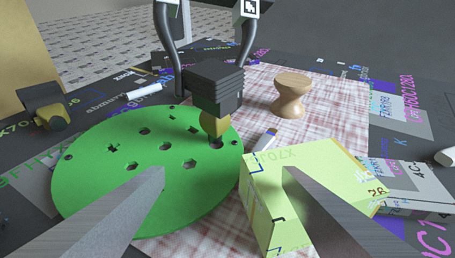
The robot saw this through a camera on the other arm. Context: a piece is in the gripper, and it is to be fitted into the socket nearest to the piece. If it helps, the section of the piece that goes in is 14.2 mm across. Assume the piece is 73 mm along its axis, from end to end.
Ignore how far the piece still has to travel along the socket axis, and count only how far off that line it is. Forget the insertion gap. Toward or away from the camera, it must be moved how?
Toward the camera
